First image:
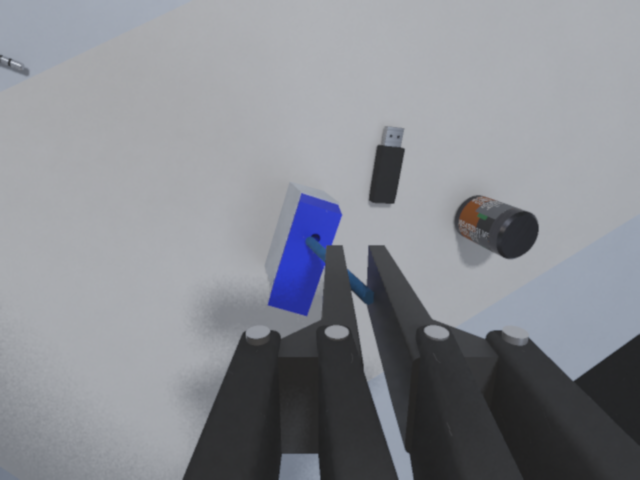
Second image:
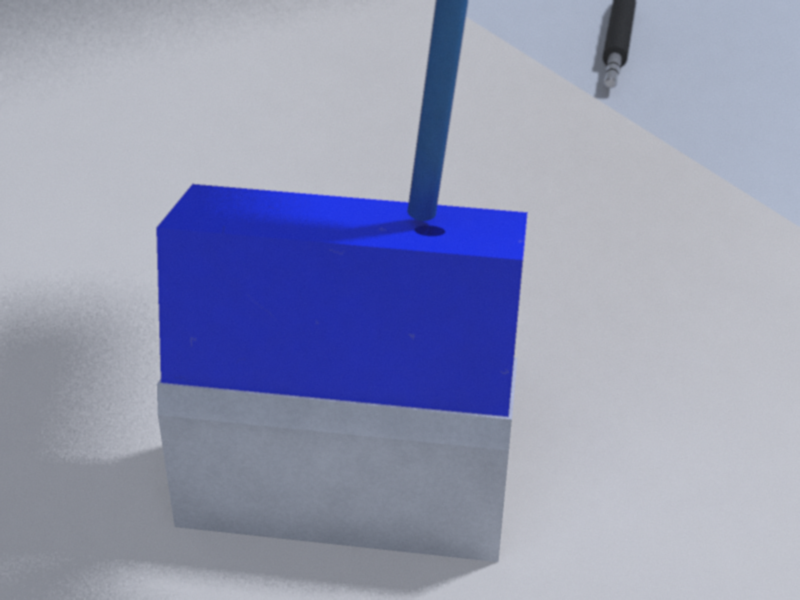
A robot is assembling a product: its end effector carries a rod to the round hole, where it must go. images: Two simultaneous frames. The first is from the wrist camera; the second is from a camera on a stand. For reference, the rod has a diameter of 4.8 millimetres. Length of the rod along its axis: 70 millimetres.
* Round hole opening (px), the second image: [429, 230]
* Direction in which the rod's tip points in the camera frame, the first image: [-0.30, -0.26, 0.92]
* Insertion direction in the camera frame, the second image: [-0.05, 0.91, 0.41]
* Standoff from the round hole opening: 2 mm

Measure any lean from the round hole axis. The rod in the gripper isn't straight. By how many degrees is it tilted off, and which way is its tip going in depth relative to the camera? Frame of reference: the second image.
15°, tip away from the camera

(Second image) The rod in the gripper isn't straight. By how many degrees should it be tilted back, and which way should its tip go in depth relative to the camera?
15°, tip toward the camera
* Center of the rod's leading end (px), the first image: [309, 241]

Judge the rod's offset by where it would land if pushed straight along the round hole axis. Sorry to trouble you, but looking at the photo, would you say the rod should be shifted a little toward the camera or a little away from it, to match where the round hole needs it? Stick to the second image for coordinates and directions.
toward
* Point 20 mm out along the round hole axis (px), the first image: [315, 250]
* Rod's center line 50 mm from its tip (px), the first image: [346, 276]
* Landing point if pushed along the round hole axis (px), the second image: [420, 224]
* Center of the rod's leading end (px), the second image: [421, 212]
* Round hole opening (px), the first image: [315, 238]
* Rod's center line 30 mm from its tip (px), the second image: [445, 47]
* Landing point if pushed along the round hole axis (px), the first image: [309, 239]

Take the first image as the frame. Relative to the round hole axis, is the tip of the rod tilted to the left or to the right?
Left

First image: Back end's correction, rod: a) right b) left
b

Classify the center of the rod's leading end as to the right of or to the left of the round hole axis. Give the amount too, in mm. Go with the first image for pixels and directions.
Left, 3 mm

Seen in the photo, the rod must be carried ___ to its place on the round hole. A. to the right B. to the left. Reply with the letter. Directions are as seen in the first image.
A
